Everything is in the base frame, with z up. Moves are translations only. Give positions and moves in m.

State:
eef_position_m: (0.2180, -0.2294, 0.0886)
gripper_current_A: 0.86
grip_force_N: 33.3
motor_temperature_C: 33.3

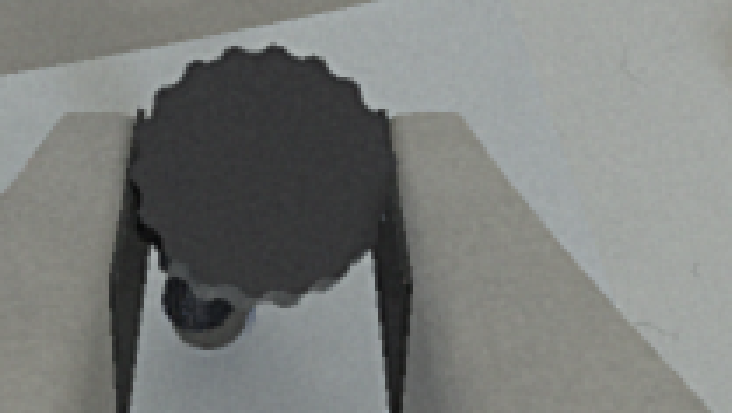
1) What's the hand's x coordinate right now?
0.2180
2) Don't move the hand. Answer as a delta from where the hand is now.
(0.0000, 0.0000, 0.0000)
